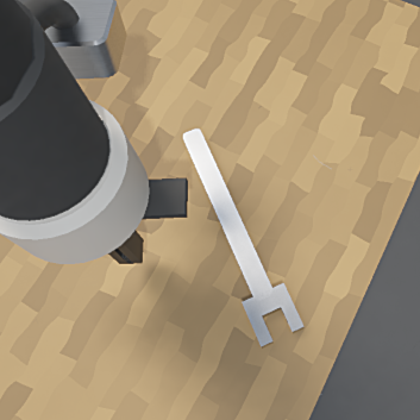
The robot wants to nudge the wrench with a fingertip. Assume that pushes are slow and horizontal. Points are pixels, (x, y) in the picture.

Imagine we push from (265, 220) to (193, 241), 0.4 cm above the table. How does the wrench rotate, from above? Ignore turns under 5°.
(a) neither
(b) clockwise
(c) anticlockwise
c
